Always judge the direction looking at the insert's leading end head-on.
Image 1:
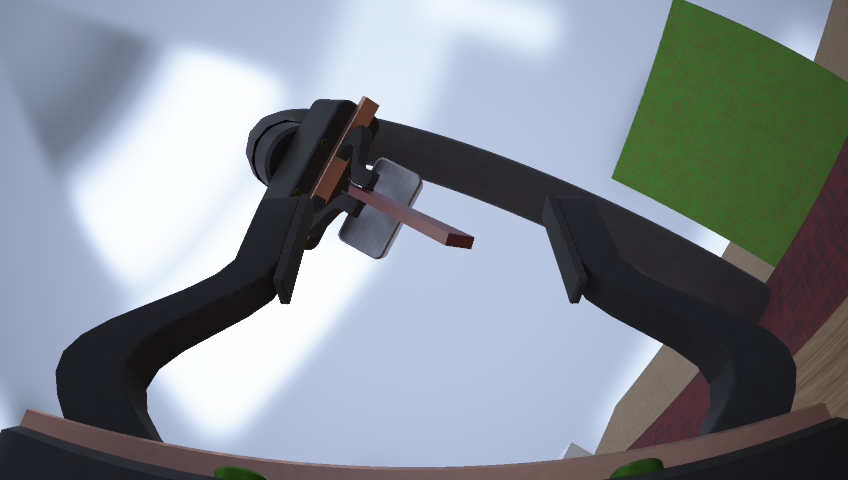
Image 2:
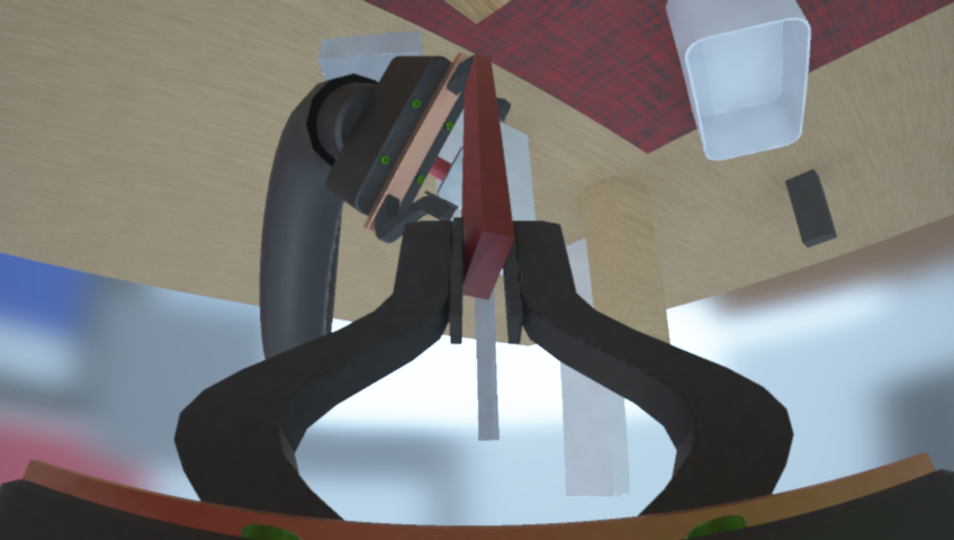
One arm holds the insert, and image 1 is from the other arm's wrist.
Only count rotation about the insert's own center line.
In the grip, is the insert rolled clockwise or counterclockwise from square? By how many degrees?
15 degrees counterclockwise
